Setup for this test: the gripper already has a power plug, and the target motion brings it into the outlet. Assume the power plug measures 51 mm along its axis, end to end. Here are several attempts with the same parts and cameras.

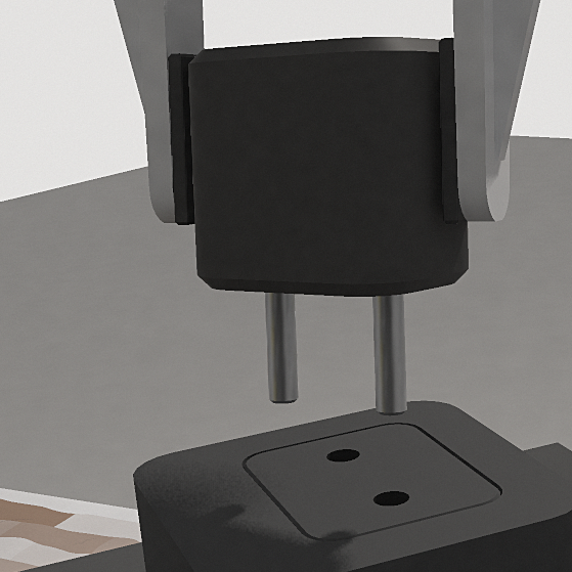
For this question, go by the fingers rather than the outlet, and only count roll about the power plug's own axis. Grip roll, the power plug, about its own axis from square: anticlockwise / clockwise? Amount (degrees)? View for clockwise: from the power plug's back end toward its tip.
clockwise, 13°
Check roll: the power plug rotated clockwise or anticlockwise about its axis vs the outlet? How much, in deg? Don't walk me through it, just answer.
anticlockwise, 34°
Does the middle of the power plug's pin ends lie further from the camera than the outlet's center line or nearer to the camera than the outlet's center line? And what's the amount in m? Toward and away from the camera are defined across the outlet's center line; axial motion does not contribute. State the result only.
nearer, 0.0035 m
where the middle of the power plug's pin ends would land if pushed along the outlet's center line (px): (343, 487)
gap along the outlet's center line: 0.0124 m

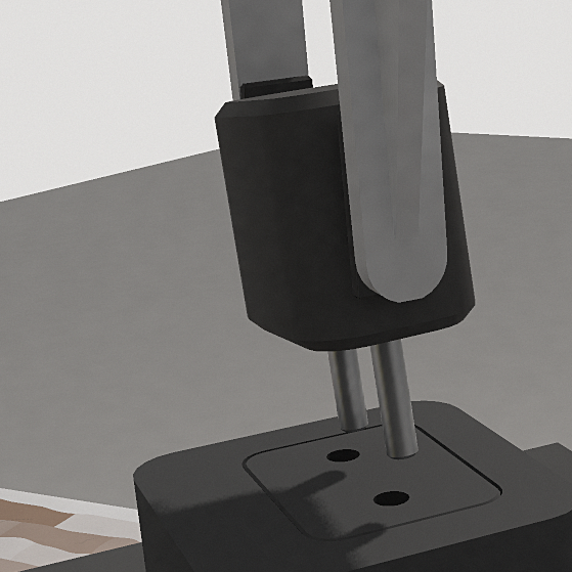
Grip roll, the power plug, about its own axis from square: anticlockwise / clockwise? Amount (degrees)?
0°
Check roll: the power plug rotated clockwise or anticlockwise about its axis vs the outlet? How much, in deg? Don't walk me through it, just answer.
0°
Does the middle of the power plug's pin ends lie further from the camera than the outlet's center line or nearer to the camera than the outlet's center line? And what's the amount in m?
nearer, 0.0031 m
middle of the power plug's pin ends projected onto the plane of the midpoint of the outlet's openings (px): (381, 483)
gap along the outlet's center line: 0.0064 m

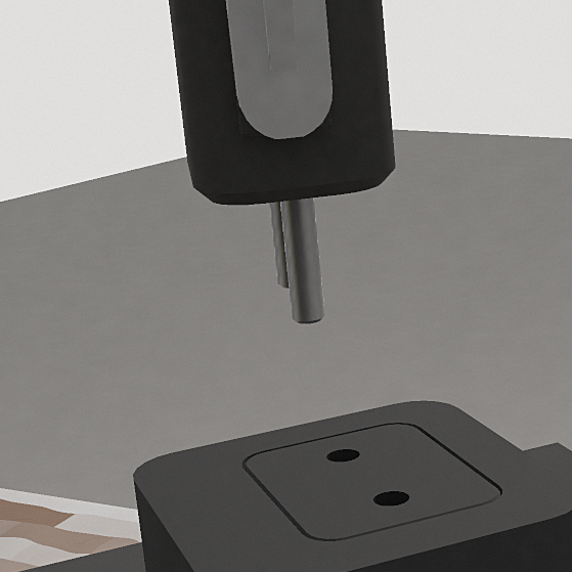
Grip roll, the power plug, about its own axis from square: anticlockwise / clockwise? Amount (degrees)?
anticlockwise, 1°
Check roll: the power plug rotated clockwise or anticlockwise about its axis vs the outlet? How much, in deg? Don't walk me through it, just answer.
clockwise, 13°
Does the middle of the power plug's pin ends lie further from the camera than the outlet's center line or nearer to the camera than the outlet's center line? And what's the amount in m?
nearer, 0.0058 m
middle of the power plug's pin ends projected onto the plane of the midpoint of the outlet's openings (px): (320, 496)
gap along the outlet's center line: 0.0290 m

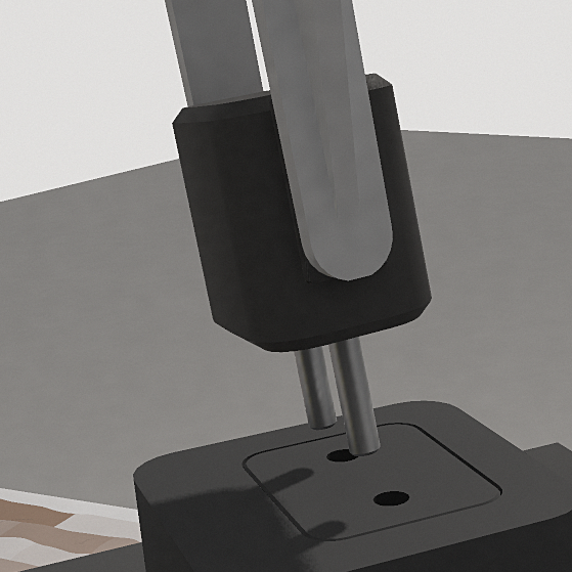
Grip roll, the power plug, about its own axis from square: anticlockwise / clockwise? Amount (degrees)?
clockwise, 1°
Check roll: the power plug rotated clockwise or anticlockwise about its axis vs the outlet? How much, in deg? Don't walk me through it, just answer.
clockwise, 1°
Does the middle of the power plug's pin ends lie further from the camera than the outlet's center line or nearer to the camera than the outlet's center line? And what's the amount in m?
nearer, 0.0010 m
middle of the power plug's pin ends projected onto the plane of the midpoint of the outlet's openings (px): (347, 480)
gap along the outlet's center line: 0.0065 m

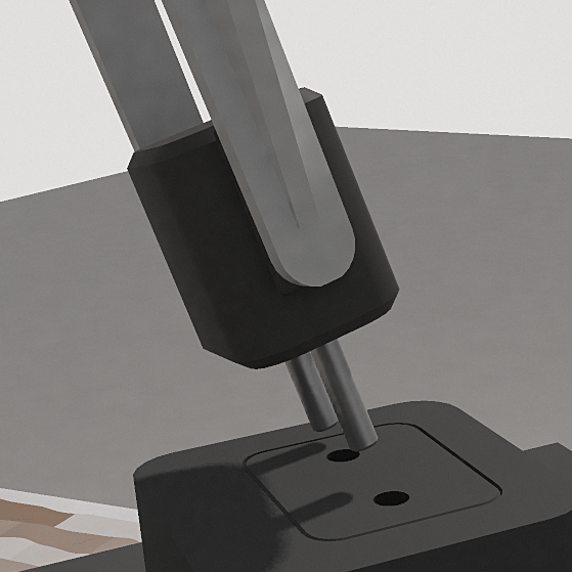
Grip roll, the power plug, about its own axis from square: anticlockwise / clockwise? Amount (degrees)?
clockwise, 4°
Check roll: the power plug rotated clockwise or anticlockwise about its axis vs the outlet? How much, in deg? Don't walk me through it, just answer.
clockwise, 1°
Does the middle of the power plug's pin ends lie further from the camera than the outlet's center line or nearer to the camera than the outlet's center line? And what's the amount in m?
further, 0.0066 m
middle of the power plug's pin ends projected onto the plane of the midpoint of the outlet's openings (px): (347, 461)
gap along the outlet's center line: 0.0040 m

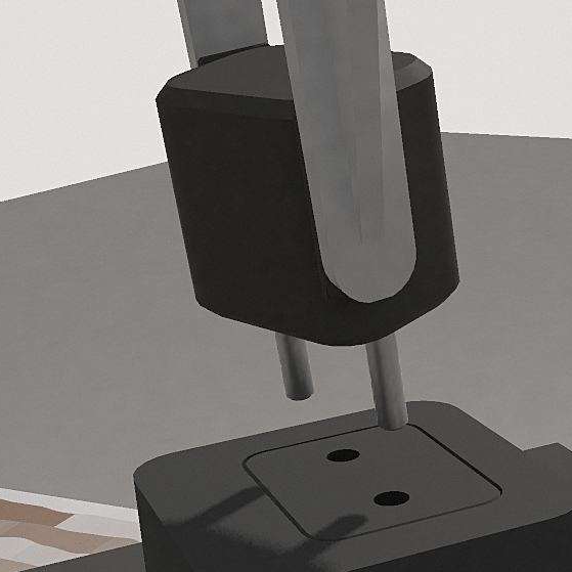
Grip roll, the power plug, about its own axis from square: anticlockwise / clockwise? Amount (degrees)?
anticlockwise, 24°
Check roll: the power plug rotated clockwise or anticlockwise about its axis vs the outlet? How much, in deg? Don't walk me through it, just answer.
anticlockwise, 24°
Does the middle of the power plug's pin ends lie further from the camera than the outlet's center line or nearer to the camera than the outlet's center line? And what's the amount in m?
further, 0.0006 m
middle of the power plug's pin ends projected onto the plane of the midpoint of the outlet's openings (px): (351, 475)
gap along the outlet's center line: 0.0103 m

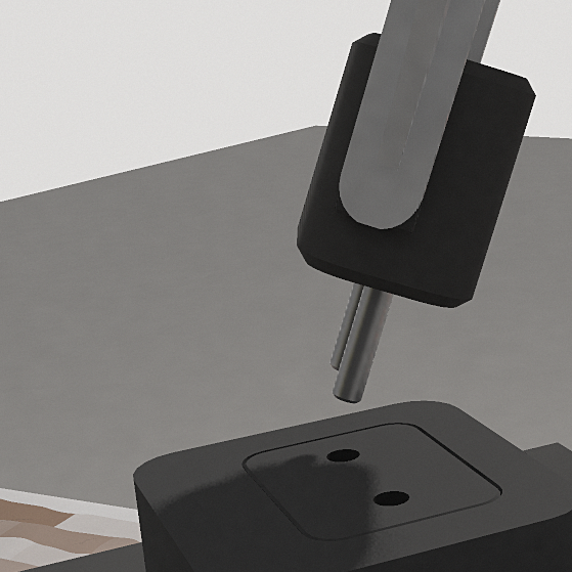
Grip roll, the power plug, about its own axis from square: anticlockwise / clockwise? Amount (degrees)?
anticlockwise, 9°
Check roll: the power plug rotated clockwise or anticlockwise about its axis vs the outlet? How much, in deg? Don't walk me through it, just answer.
clockwise, 20°
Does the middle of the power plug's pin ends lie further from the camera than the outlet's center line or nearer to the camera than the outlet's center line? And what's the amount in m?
further, 0.0080 m
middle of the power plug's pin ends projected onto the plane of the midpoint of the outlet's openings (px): (350, 457)
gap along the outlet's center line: 0.0118 m

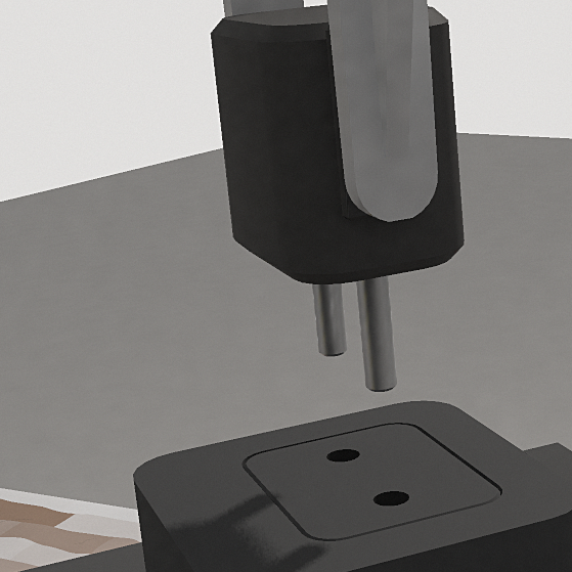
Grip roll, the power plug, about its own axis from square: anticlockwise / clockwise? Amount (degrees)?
0°
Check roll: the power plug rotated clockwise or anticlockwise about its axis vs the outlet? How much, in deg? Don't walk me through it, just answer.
0°
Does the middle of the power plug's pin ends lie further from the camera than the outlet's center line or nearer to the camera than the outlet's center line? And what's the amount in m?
0.0000 m
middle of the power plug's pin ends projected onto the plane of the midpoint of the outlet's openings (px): (366, 476)
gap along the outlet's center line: 0.0165 m
